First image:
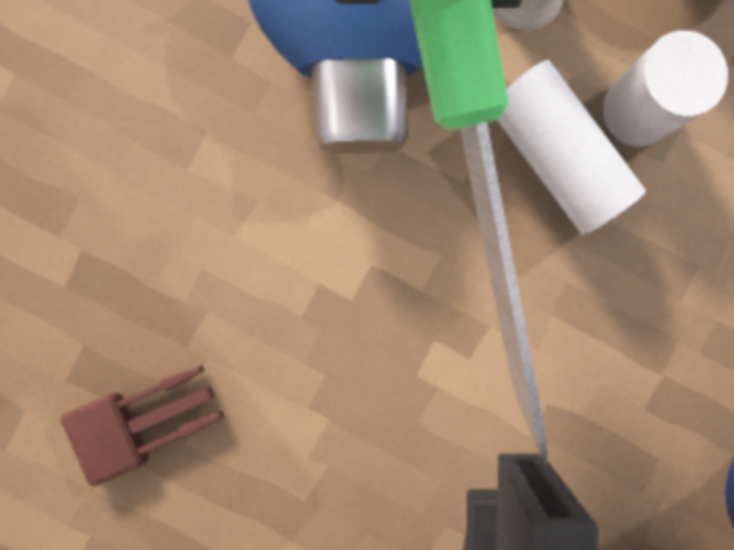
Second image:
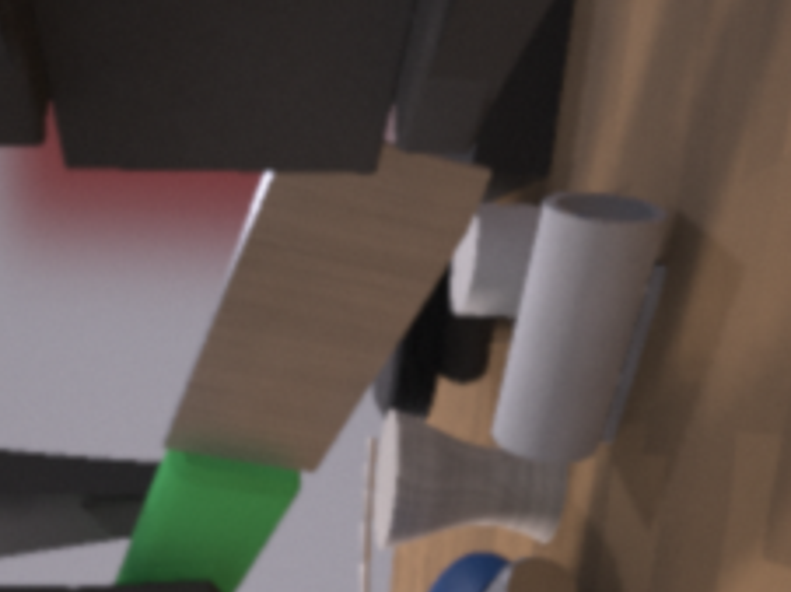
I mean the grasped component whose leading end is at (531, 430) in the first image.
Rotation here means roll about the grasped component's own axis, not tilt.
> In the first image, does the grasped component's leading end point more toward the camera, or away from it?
away
